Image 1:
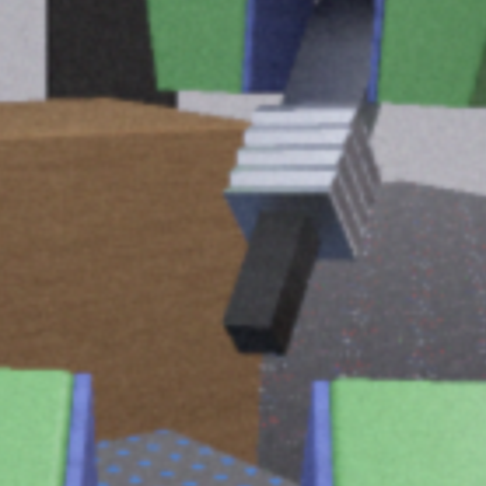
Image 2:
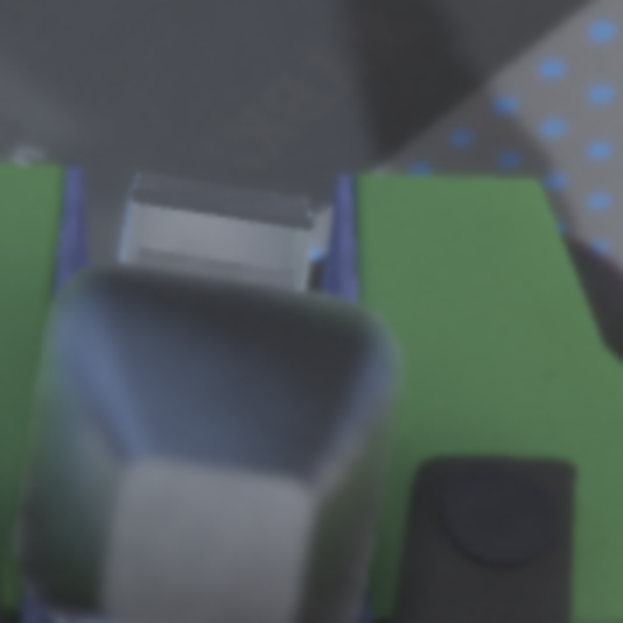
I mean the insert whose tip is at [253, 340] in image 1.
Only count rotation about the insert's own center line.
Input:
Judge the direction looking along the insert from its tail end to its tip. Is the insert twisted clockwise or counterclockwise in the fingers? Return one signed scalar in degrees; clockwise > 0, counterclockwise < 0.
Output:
7
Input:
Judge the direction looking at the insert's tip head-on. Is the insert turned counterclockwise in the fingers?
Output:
Yes
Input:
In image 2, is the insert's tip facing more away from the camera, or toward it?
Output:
Away
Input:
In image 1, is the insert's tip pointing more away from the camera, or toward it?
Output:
Toward
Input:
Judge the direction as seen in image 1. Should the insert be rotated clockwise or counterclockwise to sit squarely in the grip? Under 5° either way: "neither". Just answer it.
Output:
Clockwise
